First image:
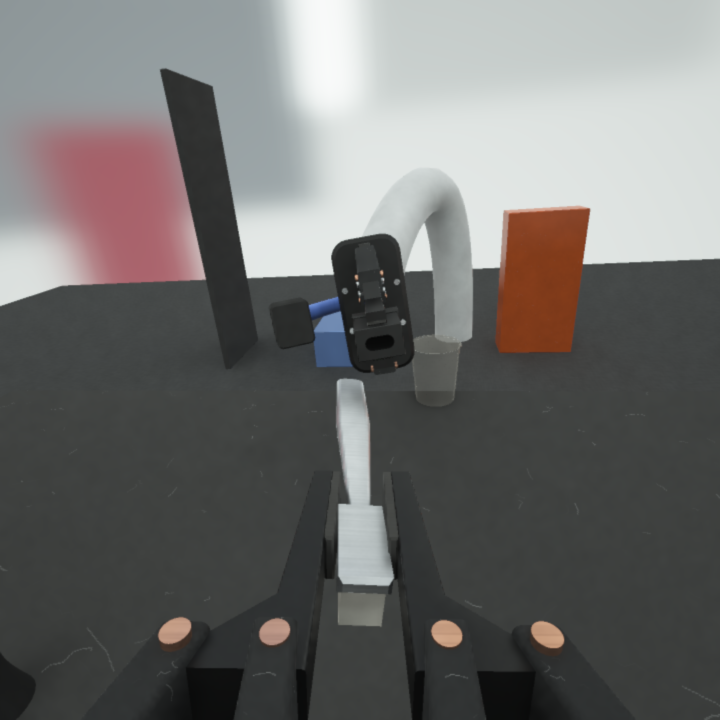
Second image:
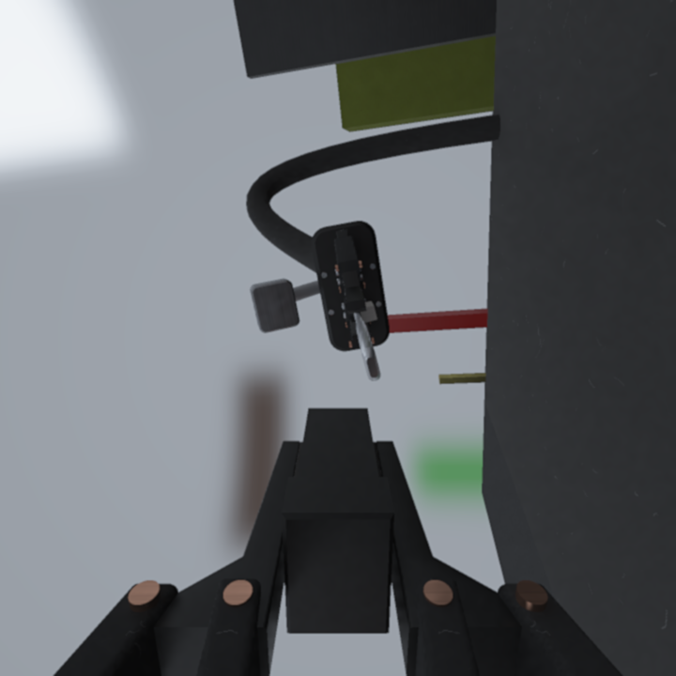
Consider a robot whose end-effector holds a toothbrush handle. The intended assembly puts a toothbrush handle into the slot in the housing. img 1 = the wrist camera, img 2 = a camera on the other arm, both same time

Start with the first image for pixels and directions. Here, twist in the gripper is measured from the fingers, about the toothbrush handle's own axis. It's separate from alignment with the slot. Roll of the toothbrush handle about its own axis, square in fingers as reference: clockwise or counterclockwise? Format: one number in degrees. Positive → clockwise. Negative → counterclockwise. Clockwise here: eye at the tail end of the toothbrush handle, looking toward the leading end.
+5

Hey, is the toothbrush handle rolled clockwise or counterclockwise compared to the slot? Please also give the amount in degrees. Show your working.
Across its leading end, its midline runs from (342,381) to (357,382)
Matched to the slot, that would run from (342,383) to (357,380)
So it's rolled about 15° clockwise
=> clockwise, 15 deg

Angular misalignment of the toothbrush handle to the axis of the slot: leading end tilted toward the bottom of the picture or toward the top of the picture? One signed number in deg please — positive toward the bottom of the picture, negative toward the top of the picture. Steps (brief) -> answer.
Leading end at (349,381)
50 mm back along its center line: (352,422)
If it were straight, that would be at (345,422)
The difference has a component of 0.7 px toward the top of the picture
At about 2.43 px/mm, that's 0.7 / 2.43 = 0.3 mm
Its tail end leans asin(0.3 / 50) = 0° that way
=> 0

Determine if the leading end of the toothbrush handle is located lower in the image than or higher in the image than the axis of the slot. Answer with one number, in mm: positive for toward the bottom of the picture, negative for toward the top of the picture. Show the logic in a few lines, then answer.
Leading end at (349,381), slot at (379,342)
Gap along the axis ≈ 21.5 mm
Pushed straight in, it lands at (350,369)
Its miss has a component of 26.6 px toward the bottom of the picture
Scale that way ≈ 1.8 px/mm
Offset = 26.6 / 1.8 = 14.8 mm
=> +14.8

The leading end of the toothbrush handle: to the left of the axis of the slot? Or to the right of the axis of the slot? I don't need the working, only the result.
left

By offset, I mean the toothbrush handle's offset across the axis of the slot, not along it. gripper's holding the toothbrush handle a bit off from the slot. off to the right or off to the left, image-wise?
to the left

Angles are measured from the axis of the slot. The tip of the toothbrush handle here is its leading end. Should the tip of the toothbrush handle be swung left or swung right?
It should be swung right.
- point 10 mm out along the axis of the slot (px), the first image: (380,347)
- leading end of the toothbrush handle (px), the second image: (372,367)
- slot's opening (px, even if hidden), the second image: (338,445)
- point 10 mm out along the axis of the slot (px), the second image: (338,429)
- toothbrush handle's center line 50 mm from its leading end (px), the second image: (363,337)
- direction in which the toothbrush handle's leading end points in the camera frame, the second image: [0.00, 0.21, -0.98]
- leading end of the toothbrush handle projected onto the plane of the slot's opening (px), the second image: (378,392)

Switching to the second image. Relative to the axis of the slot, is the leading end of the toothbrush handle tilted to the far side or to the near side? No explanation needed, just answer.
near side

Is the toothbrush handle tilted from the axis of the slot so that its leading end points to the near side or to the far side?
near side
